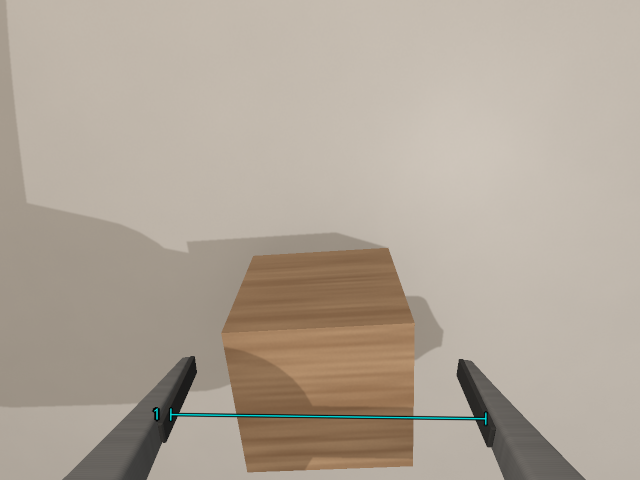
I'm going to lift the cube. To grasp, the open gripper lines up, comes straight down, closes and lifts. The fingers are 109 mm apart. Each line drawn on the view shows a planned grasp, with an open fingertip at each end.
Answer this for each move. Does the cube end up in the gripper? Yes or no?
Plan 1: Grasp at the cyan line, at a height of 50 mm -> Yes
